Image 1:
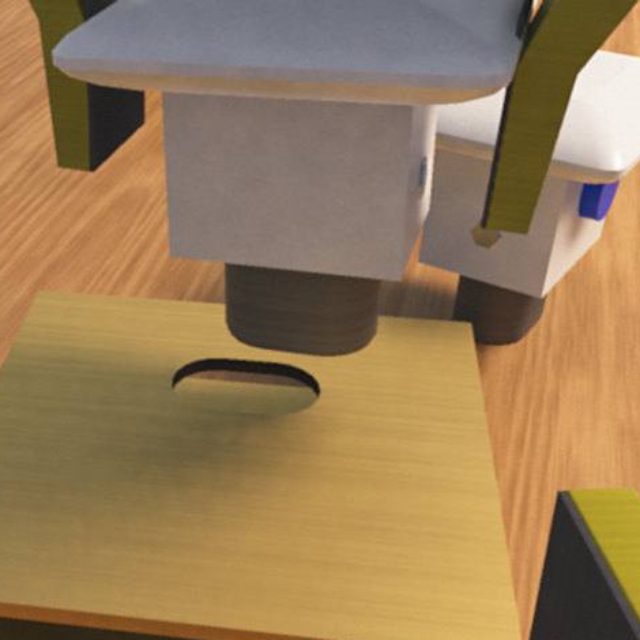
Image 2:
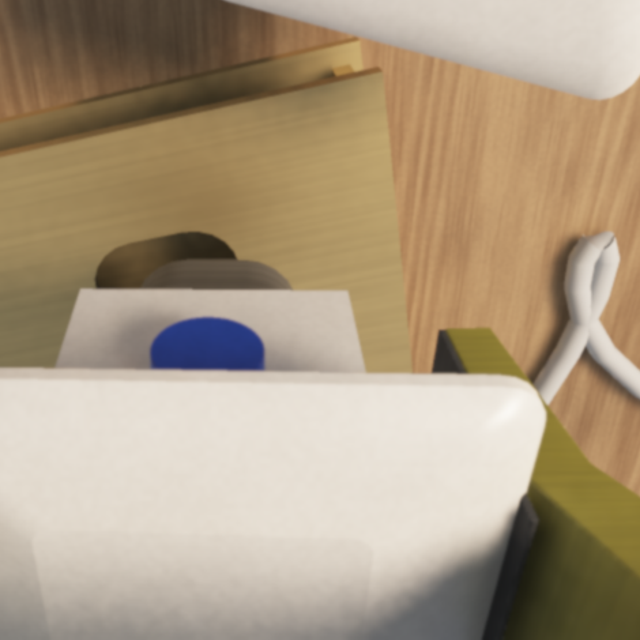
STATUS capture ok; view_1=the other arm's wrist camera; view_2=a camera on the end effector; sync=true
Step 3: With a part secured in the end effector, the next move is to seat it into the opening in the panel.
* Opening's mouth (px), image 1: (245, 385)
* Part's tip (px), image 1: (300, 330)
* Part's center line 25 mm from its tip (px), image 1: (303, 182)
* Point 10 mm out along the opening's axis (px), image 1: (248, 333)
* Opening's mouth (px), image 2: (167, 278)
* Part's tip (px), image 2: (216, 301)
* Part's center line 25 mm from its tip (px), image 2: (211, 409)
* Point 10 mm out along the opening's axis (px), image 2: (166, 312)
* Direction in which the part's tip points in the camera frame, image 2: [0.07, -0.52, 0.85]
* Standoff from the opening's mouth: 11 mm
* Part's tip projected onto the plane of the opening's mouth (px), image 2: (214, 265)
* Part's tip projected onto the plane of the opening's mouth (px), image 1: (295, 387)
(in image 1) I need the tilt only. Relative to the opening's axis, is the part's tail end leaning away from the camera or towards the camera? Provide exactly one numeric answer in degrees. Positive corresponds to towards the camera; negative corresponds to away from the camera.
-1
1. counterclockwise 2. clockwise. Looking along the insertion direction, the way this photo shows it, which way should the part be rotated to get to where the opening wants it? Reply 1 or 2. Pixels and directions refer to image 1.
1
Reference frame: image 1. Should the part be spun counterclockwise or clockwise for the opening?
Counterclockwise
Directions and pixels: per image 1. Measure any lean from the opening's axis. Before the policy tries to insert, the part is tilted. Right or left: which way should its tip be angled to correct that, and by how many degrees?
Left, 3 degrees
